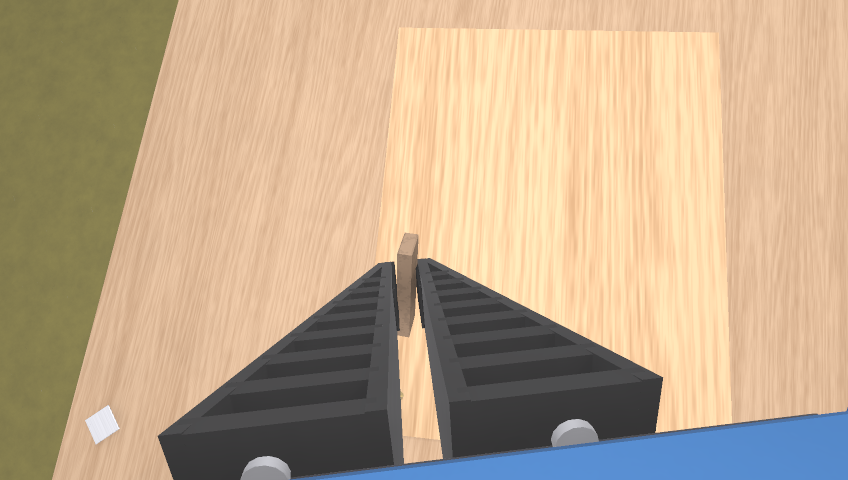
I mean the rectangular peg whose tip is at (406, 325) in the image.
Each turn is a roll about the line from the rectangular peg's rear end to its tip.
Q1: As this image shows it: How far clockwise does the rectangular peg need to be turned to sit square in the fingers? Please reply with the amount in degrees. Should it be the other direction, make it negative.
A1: -16
